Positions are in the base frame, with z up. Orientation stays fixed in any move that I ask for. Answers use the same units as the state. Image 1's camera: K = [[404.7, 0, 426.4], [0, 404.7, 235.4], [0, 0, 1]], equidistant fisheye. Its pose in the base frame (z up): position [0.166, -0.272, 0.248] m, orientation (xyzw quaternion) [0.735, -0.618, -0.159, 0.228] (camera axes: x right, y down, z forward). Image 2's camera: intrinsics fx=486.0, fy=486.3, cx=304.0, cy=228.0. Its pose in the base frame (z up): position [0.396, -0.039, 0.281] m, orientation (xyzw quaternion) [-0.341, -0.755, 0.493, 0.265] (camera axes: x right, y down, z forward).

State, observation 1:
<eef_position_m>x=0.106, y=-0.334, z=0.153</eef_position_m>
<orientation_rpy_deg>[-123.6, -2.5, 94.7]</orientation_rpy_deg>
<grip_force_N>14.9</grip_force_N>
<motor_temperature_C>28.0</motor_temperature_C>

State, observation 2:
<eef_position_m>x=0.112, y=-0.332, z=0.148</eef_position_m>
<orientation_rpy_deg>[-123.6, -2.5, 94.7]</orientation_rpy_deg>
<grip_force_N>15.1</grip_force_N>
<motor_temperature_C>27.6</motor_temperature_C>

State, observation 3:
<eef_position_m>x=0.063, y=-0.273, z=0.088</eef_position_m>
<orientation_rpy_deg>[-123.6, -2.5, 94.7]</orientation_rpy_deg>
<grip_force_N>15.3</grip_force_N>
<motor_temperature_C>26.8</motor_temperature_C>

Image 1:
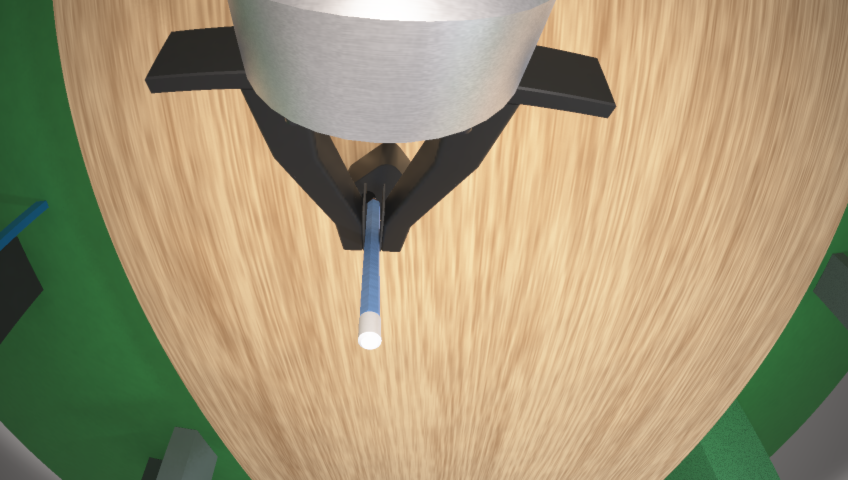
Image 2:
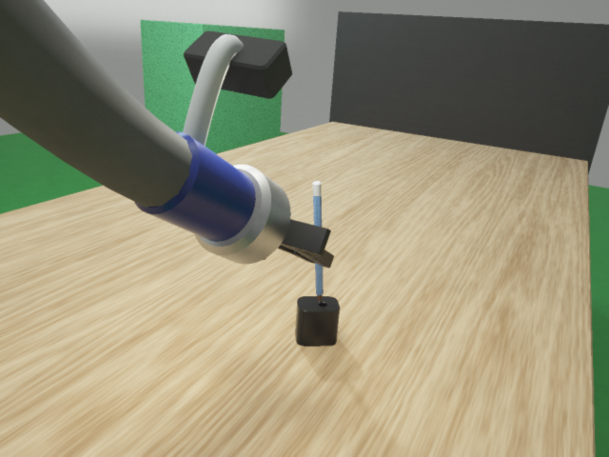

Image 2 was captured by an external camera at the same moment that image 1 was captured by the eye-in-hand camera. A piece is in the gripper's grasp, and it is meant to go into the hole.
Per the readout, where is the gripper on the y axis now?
-0.273
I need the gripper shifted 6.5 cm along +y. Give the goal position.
x=0.063, y=-0.208, z=0.088
